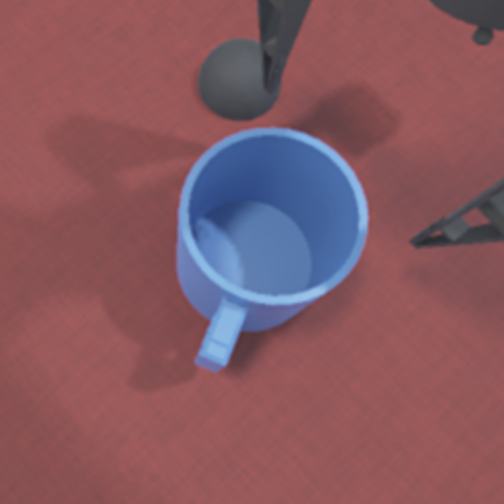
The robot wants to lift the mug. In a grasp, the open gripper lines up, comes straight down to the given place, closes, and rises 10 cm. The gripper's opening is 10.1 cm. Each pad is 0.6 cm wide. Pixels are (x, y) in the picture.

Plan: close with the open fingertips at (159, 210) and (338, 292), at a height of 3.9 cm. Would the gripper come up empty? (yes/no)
no
